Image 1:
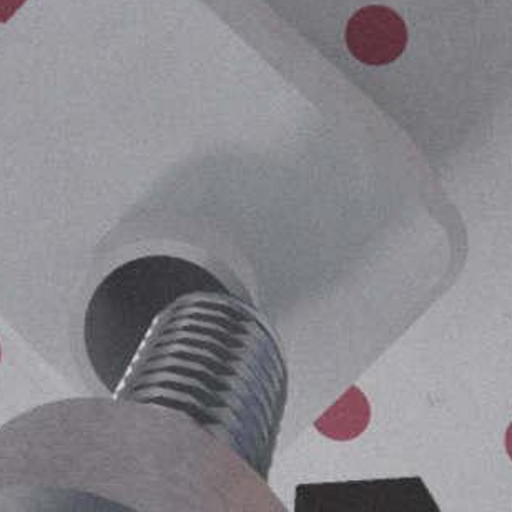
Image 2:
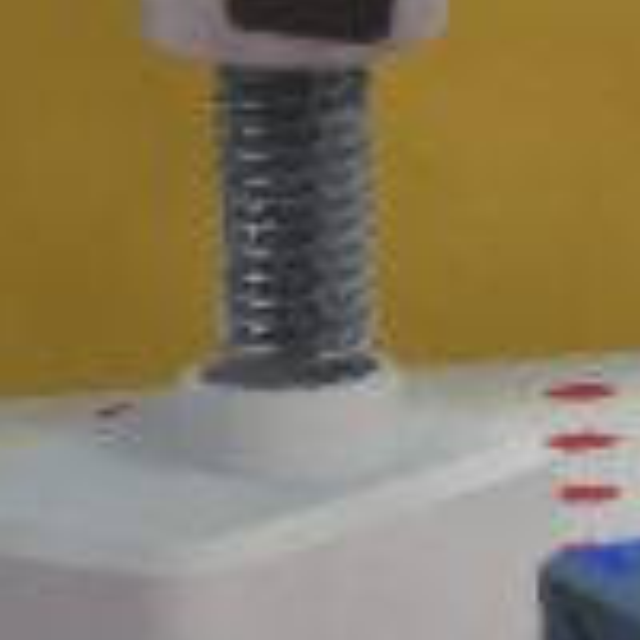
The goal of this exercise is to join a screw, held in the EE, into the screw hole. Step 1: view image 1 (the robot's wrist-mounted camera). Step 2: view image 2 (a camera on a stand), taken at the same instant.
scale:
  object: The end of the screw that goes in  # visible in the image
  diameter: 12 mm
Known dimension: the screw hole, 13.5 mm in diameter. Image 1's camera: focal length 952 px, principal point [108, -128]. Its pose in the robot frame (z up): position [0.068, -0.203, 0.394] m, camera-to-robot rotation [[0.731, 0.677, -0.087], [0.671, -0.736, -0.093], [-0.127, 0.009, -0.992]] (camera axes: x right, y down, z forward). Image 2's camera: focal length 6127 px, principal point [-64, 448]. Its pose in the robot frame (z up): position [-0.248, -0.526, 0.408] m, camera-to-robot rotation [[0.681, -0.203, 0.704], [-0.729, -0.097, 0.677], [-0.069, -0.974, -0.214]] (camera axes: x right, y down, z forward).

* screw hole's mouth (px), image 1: [163, 335]
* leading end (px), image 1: [218, 358]
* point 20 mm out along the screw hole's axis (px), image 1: [141, 491]
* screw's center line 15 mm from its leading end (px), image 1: [173, 475]
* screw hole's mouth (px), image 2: [288, 369]
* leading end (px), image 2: [298, 341]
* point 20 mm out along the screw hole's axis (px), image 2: [273, 103]
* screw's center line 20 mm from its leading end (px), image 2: [293, 89]
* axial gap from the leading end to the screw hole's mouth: 1.2 mm
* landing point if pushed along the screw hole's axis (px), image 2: [298, 356]
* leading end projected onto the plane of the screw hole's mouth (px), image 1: [218, 351]
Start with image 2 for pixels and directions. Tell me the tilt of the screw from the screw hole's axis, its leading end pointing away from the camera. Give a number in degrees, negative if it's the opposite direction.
11
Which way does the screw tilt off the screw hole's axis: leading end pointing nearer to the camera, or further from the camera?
further
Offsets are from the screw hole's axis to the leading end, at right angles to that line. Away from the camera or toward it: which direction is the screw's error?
Away from the camera.
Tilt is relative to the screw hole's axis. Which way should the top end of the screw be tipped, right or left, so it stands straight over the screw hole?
It should be tipped left.
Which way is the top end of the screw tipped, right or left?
It's tipped right.
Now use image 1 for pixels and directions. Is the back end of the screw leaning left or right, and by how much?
Left, 11°
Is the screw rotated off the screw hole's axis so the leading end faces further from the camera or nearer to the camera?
nearer
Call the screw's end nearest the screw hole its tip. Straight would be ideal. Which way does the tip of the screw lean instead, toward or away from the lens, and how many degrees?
Toward the lens, 3°
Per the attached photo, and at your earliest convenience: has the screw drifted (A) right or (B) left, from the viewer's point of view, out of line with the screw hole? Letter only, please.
A
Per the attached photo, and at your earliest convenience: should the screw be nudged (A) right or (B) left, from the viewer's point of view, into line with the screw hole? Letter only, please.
B
